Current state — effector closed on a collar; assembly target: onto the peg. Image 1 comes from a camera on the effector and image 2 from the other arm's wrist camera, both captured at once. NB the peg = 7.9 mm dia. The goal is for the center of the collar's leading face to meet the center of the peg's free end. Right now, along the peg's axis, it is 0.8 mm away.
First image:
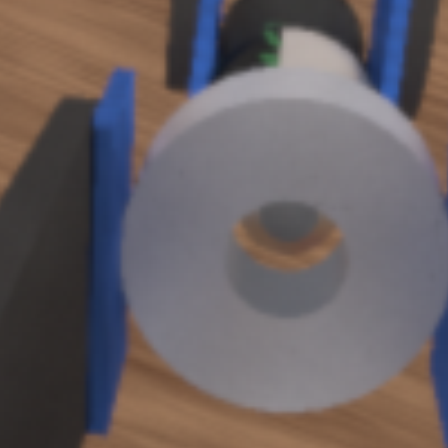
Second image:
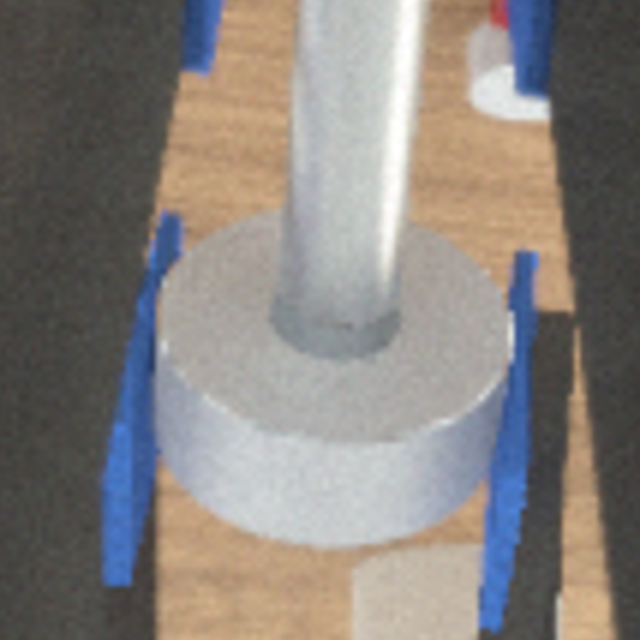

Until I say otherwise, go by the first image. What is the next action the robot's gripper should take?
It's lined up and straight, so guide it straight on.
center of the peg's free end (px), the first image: (289, 213)
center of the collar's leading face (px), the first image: (288, 216)
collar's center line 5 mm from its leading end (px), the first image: (287, 238)
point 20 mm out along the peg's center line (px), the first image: (287, 312)
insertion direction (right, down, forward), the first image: [0.06, -0.37, 0.93]
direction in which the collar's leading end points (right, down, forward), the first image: [0.07, -0.37, 0.92]
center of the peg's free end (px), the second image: (337, 305)
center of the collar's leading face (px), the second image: (335, 315)
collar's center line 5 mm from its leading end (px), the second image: (329, 371)
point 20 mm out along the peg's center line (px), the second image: (317, 516)
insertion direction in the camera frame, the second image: [0.05, -0.86, -0.52]
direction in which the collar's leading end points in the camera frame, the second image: [0.06, -0.85, -0.52]
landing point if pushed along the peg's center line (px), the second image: (336, 305)
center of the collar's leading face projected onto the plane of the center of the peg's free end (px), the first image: (288, 213)
